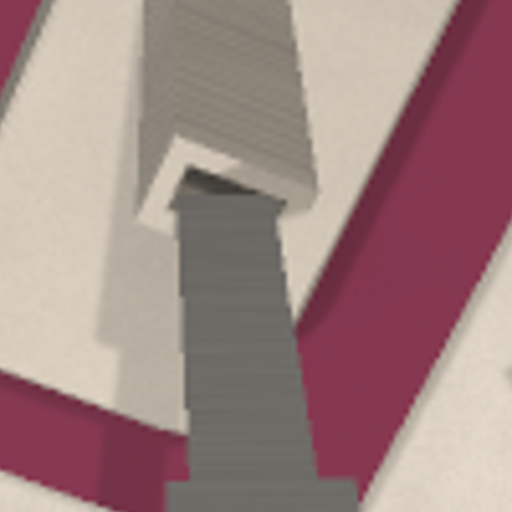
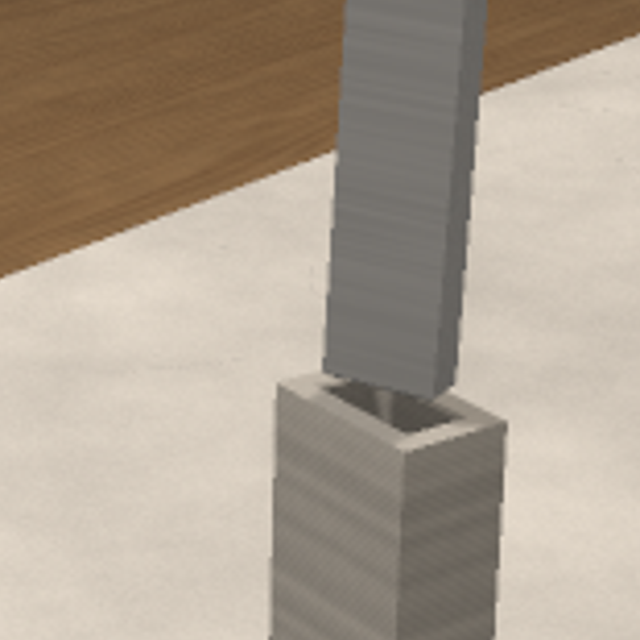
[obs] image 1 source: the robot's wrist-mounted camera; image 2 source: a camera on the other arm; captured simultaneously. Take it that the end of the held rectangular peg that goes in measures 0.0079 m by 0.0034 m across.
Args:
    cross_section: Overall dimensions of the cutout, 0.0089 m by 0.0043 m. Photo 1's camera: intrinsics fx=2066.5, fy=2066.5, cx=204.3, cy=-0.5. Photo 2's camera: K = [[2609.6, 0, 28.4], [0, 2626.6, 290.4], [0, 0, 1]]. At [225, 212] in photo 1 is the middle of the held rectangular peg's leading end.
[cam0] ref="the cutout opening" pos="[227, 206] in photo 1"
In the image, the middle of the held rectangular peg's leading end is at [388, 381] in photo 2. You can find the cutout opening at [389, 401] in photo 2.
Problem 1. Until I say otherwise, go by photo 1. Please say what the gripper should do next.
Twist the held rectangular peg 24 deg clockwise, as seen from its back end. Then push it straight in.
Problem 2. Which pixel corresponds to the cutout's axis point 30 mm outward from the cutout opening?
[237, 393]
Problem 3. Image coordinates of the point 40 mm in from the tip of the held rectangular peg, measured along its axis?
[250, 466]
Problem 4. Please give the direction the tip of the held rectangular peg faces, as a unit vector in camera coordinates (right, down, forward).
[-0.03, -0.31, 0.95]
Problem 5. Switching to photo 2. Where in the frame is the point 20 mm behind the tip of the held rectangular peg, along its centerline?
[410, 81]
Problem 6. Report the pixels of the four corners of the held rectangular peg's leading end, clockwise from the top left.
[321, 375], [346, 360], [455, 388], [432, 404]
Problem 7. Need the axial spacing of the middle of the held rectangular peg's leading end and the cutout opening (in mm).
1.3 mm
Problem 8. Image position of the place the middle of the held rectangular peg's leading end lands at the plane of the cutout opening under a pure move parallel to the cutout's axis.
[387, 400]
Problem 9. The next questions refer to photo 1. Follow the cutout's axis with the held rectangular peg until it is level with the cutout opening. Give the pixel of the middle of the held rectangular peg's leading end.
[224, 205]
